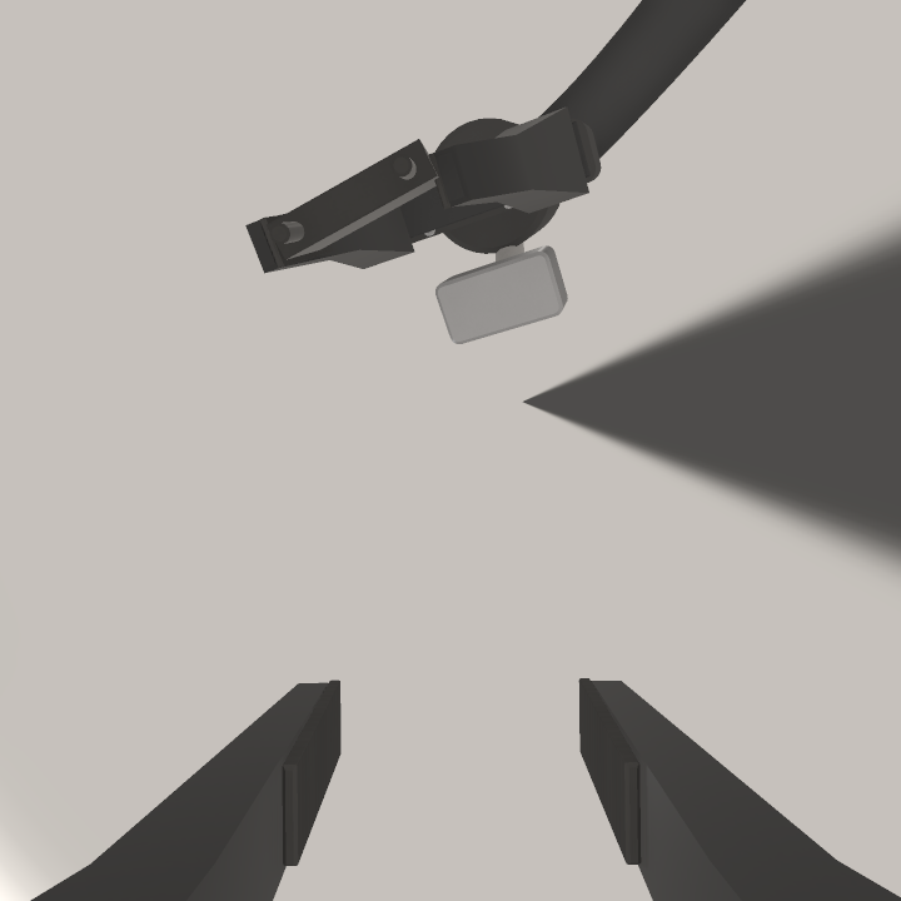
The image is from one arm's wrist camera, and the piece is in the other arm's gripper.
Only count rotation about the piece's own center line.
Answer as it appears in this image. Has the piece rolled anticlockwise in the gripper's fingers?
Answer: yes
